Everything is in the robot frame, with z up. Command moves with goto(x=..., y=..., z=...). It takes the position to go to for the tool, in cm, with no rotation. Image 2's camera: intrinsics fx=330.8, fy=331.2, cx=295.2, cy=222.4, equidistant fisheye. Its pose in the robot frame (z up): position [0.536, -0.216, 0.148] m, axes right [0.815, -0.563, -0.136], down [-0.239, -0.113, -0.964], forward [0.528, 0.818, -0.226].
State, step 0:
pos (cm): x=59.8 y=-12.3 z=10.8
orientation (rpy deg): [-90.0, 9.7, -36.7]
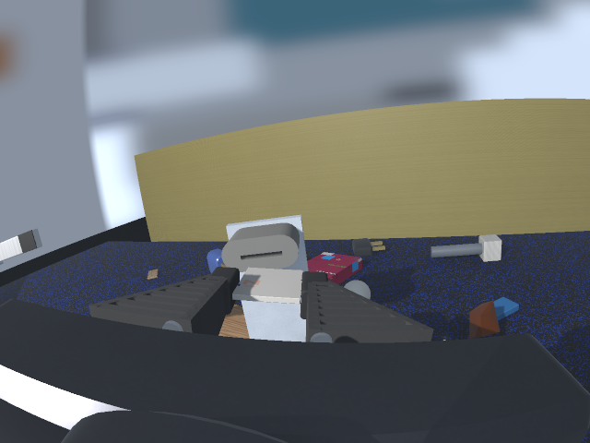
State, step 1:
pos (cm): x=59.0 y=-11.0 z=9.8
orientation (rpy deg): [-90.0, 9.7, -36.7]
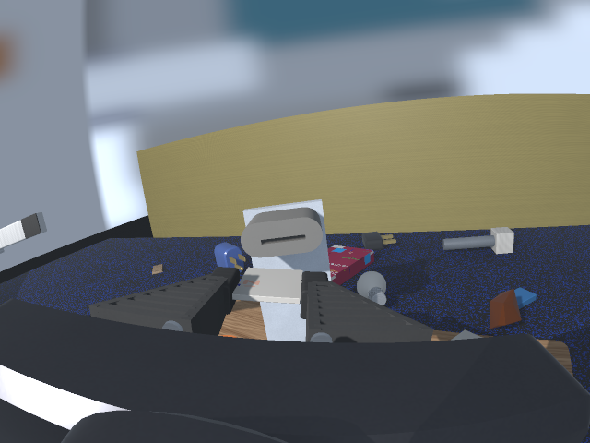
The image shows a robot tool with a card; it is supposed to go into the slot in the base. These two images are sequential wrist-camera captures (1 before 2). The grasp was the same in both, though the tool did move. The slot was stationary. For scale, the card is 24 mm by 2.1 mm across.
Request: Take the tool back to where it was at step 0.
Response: goto(x=59.8, y=-12.3, z=10.8)
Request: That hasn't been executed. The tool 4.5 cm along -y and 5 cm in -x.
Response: goto(x=54.0, y=-15.5, z=9.8)
